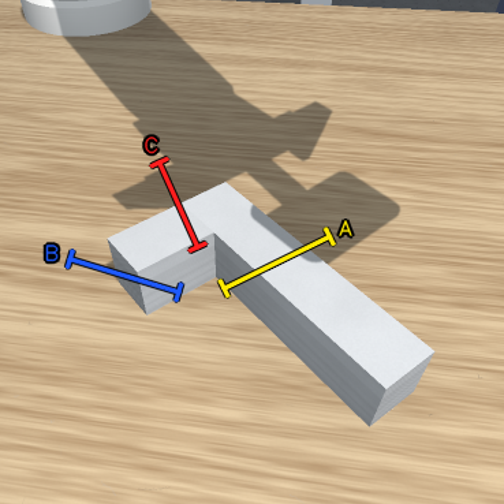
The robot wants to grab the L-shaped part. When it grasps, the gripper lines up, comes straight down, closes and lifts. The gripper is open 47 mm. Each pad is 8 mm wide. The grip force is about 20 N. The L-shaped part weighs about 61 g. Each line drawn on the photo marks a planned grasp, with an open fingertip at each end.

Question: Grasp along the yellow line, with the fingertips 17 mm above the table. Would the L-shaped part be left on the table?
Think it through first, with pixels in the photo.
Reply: Open fingertips: (224, 288) and (329, 236)
Way in: clear.
The fingers overlap it by 6 mm from their tips.
Width at the pads: 21 mm
Once gripped, the pads press on it head-on.
Weight: about 61 g
Center of mass: (258, 282), 6 mm horizontally from the middle of where it's gripped
The pads can hold that.
Answer: No
